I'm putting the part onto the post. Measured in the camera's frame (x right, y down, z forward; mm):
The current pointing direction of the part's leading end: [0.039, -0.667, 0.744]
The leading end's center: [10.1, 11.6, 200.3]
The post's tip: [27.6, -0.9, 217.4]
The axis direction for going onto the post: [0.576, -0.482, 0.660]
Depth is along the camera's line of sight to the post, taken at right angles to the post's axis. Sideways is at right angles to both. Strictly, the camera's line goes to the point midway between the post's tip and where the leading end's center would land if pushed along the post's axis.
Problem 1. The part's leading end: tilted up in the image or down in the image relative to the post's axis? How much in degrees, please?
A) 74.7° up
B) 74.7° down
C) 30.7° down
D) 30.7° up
D
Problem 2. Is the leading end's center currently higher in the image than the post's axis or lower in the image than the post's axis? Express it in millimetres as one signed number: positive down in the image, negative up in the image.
-1.8
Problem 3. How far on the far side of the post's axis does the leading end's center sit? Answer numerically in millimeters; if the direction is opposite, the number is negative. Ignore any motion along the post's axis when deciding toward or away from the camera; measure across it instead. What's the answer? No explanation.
1.1
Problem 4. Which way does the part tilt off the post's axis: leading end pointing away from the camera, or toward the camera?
Away
